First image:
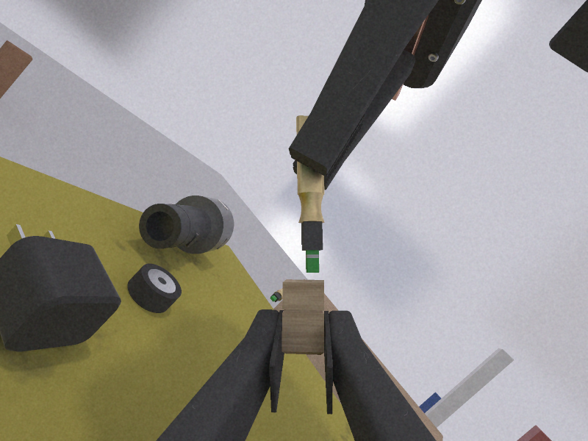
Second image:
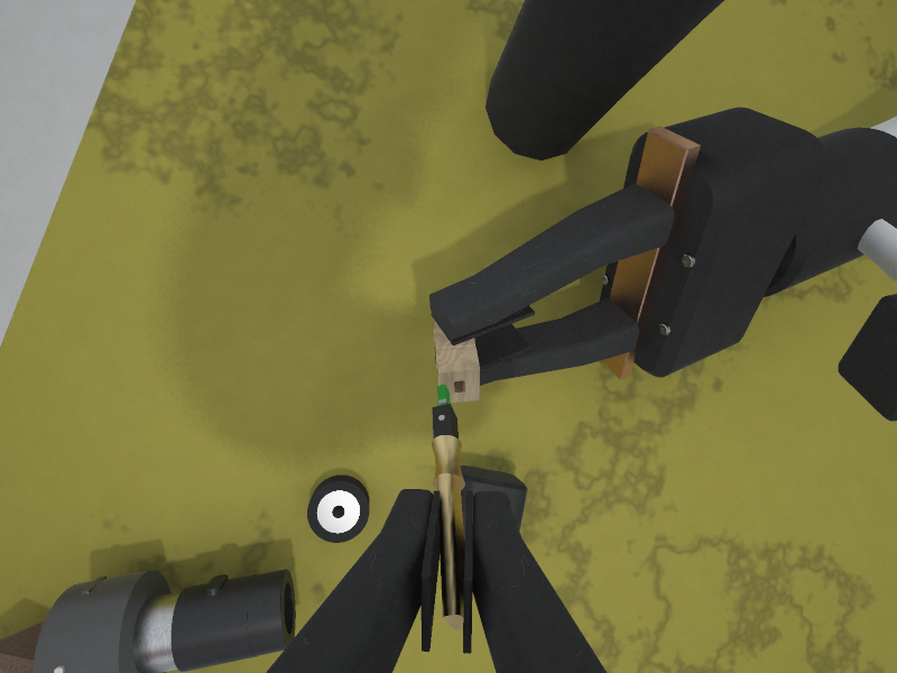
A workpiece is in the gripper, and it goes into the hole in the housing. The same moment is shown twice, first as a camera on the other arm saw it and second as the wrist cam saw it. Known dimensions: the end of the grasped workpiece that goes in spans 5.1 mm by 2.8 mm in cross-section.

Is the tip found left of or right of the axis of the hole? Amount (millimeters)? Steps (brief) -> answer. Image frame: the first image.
Tip at [312, 272], hole at [304, 280]
Gap along the axis ≈ 3.0 mm
Pushed straight in, it lands at [312, 280]
Its miss has a component of 8.3 px right
Scale that way ≈ 2.48 px/mm
Offset = 8.3 / 2.48 = 3.3 mm
Final answer: 3.3 mm right
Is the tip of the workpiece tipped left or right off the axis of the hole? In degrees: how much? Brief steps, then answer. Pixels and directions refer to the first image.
Tip at [312, 272]
30 mm back along its center line: [311, 201]
If it were straight, that would be at [312, 200]
The difference has a component of 1.8 px left
At about 2.36 px/mm, that's 1.8 / 2.36 = 0.8 mm
Its rear end leans asin(0.8 / 30) = 2° that way, so its tip points right
Final answer: 2° right
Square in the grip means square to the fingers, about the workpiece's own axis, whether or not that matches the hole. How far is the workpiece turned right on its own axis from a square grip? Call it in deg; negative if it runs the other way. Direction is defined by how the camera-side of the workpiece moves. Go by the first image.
+15
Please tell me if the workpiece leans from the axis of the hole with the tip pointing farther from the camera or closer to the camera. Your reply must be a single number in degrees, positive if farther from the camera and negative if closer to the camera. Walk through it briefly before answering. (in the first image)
If it were straight, the workpiece would be seen about 87° from end-on
It's seen about 89° from end-on
Its rear end leans 89 - 87 = 2° farther from the camera, so its tip points closer to the camera
Final answer: -2
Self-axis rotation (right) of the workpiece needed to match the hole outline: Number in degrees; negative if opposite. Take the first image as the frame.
-15
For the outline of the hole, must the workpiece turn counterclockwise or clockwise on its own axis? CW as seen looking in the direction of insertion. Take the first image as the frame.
clockwise
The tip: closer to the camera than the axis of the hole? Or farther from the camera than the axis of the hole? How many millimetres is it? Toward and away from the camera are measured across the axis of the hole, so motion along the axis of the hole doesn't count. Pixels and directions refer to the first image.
5.4 mm farther
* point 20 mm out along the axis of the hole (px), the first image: [304, 230]
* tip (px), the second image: [443, 389]
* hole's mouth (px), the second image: [459, 387]
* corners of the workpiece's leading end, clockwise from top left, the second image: [436, 385], [445, 383], [449, 393], [441, 394]
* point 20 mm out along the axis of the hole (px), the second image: [466, 437]
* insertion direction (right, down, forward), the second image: [-0.09, -0.69, 0.72]
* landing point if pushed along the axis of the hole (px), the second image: [442, 382]
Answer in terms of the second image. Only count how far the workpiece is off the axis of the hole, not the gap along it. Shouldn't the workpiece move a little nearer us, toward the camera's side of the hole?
No
